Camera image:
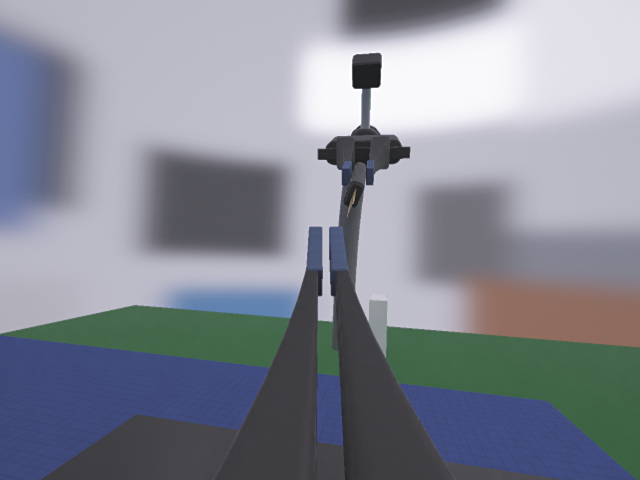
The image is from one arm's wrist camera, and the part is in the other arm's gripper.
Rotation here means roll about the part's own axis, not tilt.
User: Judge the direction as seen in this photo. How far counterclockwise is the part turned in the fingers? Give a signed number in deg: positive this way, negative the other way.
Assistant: -21
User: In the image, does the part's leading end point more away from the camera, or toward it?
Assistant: Toward
